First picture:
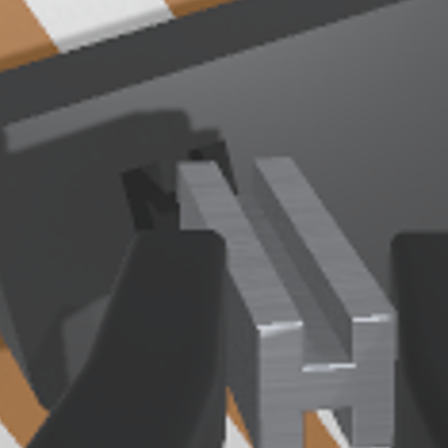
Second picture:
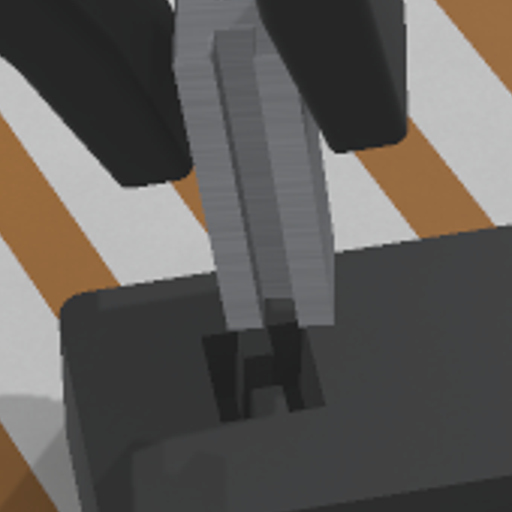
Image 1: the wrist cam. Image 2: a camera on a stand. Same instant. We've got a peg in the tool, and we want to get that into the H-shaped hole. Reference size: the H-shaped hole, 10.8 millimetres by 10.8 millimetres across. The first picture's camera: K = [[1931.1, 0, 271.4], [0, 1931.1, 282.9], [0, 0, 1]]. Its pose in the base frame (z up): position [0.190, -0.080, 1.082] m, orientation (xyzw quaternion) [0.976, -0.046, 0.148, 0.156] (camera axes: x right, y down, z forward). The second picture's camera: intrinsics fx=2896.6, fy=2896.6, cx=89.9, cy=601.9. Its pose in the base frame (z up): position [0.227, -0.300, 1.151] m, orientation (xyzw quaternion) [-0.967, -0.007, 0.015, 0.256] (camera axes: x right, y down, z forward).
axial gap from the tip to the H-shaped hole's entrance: 11.8 mm
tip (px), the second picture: [281, 284]
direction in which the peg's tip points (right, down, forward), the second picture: [0.16, 0.47, 0.87]
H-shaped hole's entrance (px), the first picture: [186, 207]
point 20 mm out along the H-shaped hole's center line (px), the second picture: [268, 253]
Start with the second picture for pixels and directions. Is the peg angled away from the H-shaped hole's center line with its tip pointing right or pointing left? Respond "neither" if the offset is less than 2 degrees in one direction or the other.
right
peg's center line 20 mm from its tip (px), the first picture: [273, 286]
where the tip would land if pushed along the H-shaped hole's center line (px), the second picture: [278, 352]
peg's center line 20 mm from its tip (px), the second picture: [260, 163]
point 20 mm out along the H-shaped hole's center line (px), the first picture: [245, 265]
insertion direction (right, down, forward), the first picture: [-0.30, -0.29, 0.91]
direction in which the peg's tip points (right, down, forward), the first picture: [-0.18, -0.33, 0.93]
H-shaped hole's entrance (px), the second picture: [262, 371]
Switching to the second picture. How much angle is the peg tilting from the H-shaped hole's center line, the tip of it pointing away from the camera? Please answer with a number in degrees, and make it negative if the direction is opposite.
2
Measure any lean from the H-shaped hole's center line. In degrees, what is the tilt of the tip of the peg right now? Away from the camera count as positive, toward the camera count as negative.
+2°
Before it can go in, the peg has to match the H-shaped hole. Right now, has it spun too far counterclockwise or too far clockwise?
clockwise
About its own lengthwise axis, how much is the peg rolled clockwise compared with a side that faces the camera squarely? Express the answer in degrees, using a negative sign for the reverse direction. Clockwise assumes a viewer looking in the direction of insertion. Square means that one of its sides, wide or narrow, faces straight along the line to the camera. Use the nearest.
9
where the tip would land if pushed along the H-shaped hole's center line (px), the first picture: [200, 182]
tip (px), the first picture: [234, 213]
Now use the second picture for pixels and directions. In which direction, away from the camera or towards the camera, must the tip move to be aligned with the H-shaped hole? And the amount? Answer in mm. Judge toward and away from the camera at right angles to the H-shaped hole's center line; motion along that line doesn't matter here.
2.4 mm towards
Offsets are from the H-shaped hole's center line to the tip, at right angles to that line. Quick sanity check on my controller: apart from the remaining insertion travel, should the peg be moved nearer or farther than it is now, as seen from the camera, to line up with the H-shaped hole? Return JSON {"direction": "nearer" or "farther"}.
{"direction": "nearer"}
